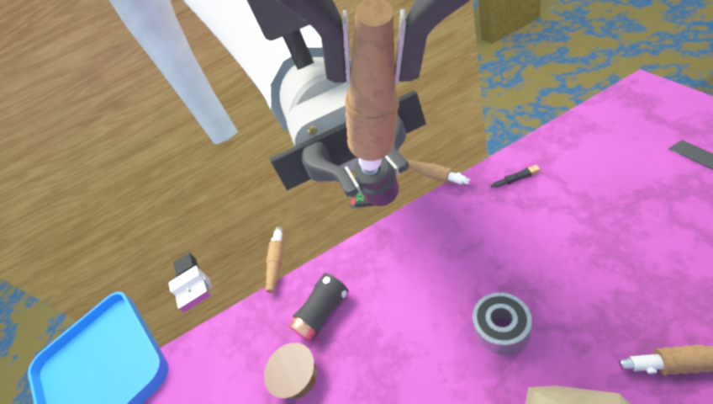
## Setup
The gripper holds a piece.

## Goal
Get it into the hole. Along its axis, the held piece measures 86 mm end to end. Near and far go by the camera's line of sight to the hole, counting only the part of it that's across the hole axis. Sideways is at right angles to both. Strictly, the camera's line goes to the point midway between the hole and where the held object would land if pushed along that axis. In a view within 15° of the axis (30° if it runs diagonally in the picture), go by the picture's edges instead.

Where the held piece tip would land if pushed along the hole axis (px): (371, 170)
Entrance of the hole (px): (371, 167)
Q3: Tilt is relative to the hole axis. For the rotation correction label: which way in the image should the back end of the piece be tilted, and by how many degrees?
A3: Left, 11°
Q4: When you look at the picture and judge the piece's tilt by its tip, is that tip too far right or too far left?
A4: The tip is too far left.
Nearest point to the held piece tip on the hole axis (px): (370, 164)
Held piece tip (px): (369, 167)
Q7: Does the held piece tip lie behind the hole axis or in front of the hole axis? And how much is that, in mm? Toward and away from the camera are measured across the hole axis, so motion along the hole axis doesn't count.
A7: In front, 2 mm
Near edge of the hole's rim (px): (374, 174)
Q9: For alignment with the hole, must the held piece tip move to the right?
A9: Yes
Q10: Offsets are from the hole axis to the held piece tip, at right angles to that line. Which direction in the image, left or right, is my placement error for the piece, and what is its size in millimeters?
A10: Left, 1 mm
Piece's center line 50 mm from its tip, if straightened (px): (342, 106)
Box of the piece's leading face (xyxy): [361, 160, 378, 175]
